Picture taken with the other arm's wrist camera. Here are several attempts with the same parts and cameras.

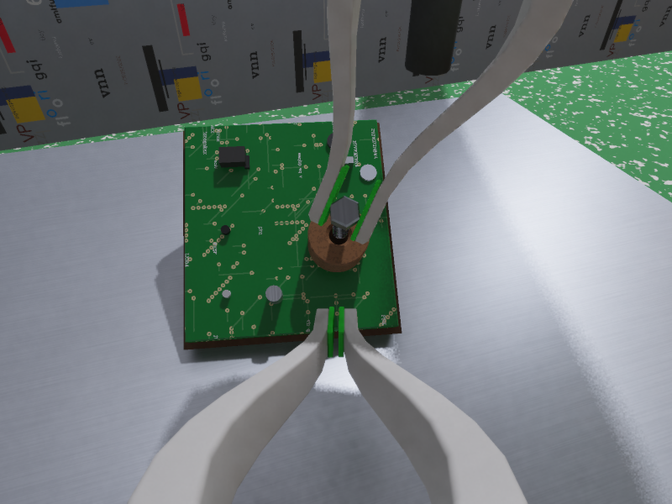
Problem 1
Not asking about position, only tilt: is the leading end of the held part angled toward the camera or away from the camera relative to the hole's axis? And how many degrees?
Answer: 0 degrees
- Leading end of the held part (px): (340, 231)
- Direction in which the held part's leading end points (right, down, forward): [-0.06, 0.22, 0.97]

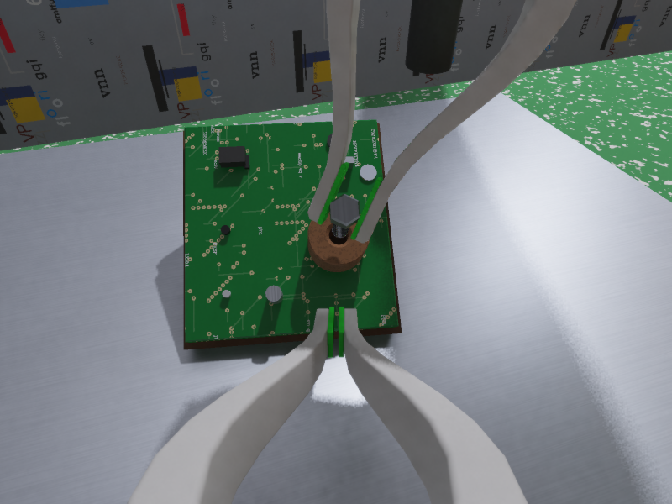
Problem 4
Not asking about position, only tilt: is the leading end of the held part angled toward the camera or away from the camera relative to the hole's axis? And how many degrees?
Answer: 0 degrees
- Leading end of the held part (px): (339, 230)
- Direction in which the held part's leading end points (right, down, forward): [-0.06, 0.22, 0.97]

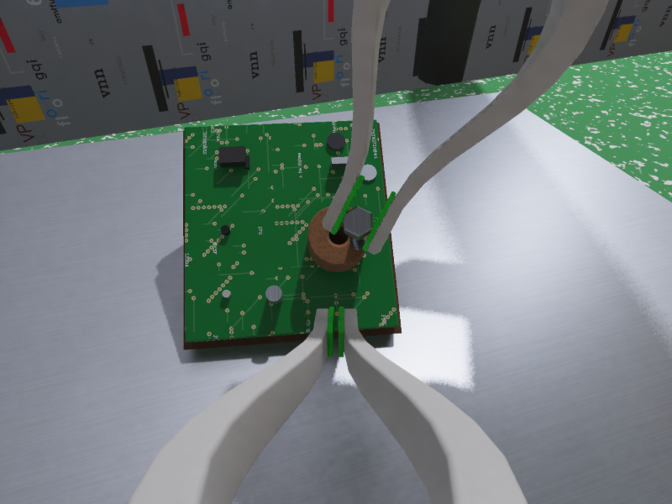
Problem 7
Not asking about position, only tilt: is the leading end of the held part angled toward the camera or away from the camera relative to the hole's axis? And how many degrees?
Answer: Toward, 1 degree
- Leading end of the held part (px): (357, 242)
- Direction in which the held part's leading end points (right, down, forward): [0.04, 0.27, 0.96]

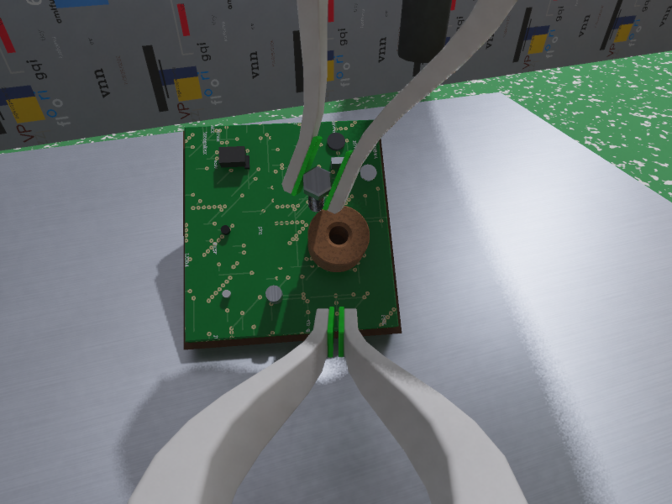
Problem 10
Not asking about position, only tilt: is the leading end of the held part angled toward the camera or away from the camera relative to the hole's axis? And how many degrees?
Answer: 0 degrees
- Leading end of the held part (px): (316, 204)
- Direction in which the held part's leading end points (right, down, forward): [-0.07, 0.22, 0.97]

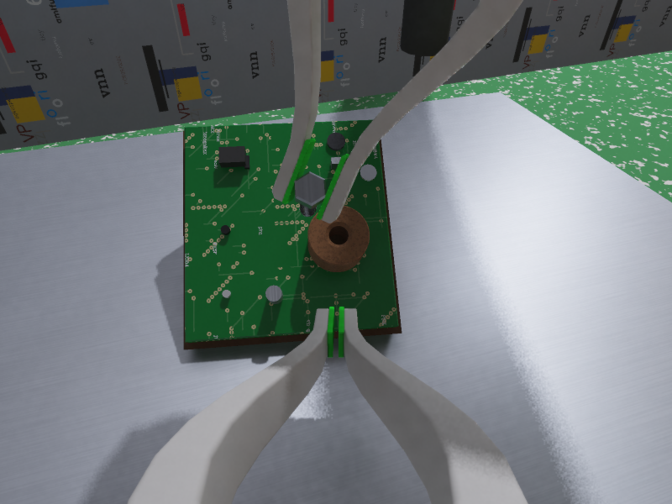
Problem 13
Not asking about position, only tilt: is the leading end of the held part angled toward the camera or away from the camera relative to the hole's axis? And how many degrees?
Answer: Away, 3 degrees
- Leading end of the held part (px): (307, 209)
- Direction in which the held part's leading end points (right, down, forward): [-0.10, 0.16, 0.98]

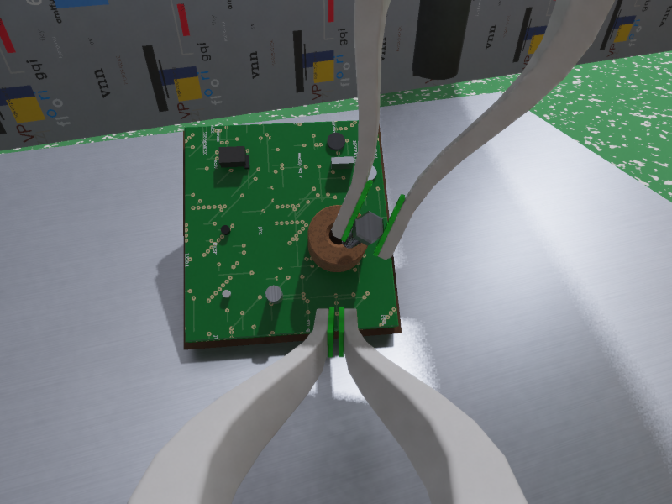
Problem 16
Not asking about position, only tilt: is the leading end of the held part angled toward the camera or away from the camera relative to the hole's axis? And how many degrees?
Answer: 0 degrees
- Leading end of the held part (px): (349, 240)
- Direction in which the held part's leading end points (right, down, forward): [-0.25, 0.16, 0.96]

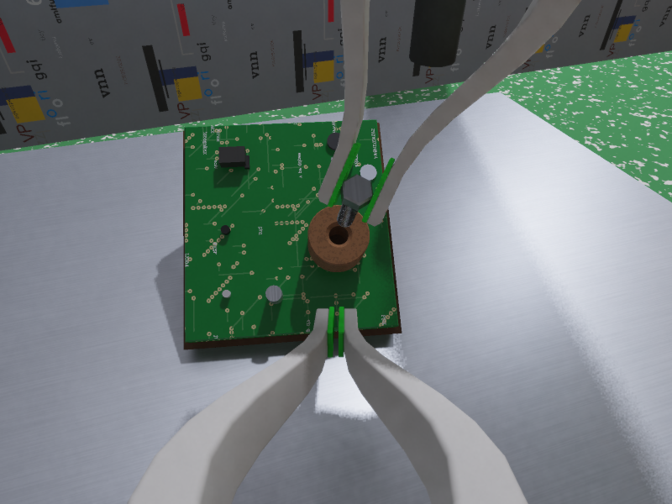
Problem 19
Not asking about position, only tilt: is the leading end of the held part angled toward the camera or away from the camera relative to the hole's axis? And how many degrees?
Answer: Toward, 7 degrees
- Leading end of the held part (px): (344, 219)
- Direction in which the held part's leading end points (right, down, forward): [-0.15, 0.32, 0.94]

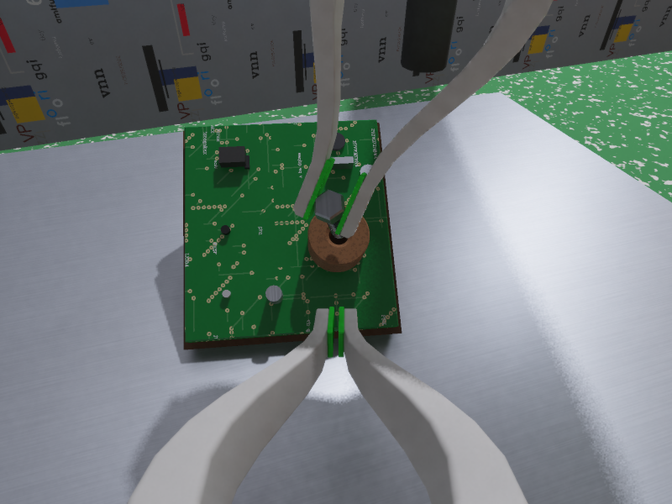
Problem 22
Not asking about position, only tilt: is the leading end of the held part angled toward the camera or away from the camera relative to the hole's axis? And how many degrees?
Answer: Toward, 2 degrees
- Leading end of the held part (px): (339, 231)
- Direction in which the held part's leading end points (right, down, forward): [0.15, 0.31, 0.94]
